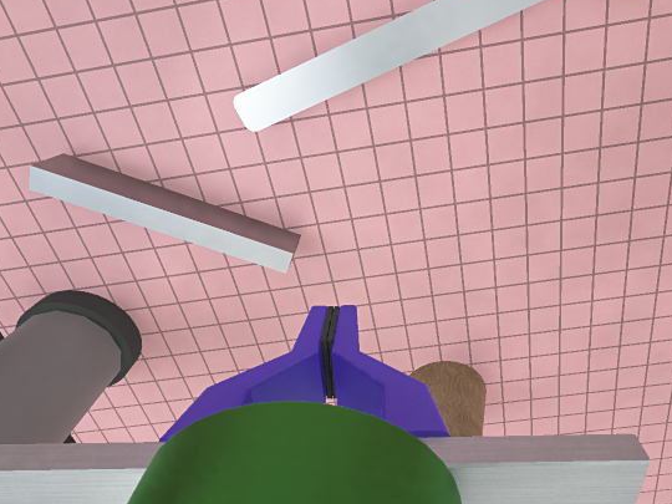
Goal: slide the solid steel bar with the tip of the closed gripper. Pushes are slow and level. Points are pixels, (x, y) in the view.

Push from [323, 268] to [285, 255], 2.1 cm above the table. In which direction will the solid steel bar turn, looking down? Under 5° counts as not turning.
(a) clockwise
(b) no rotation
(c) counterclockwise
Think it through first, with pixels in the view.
In the view, it goes mostly left.
The center of mass is at [176, 214]. Projected to the push's height, it's at [171, 217].
The push's line passes through the center of mass.
Pushing left, through the center of mass, slides it with almost no turn.
Answer: b
